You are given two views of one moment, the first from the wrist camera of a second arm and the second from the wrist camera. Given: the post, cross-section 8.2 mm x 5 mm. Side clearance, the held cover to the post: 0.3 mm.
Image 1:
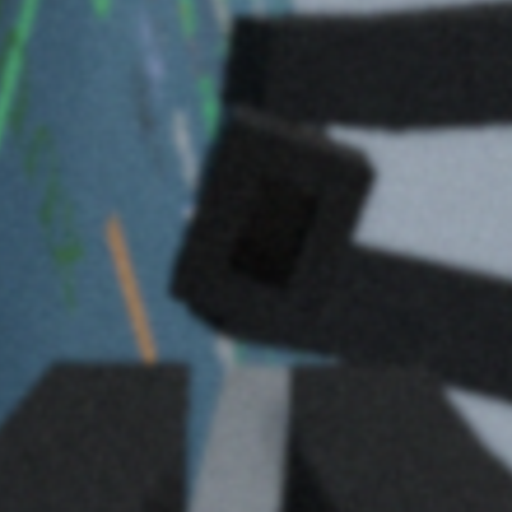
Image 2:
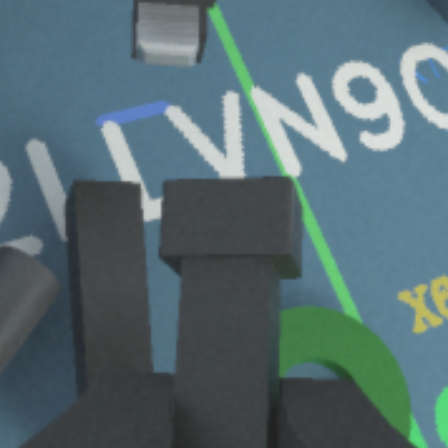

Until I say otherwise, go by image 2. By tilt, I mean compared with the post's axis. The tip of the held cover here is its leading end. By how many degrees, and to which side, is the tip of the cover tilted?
2° to the right

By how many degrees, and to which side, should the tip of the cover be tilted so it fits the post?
2° to the left

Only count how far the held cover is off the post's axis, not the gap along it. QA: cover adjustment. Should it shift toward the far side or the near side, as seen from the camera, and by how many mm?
Near side, 1 mm

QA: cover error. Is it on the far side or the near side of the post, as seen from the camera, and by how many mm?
Far side, 1 mm

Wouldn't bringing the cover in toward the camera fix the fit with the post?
Yes

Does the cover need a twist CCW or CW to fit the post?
It needs a 19° twist CW.

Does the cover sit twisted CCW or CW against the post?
It sits twisted 19° CCW.

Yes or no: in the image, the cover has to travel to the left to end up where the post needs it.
Yes

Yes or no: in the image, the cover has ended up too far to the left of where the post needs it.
No

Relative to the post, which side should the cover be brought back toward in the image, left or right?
Left

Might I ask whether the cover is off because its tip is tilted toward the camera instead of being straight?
Yes

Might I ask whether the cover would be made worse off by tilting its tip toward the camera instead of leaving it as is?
Yes

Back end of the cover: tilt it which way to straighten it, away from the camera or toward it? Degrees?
Toward the camera, 4°

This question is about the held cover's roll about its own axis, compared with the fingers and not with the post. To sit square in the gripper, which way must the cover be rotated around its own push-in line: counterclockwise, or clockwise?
It must be rotated clockwise, by 11 degrees.
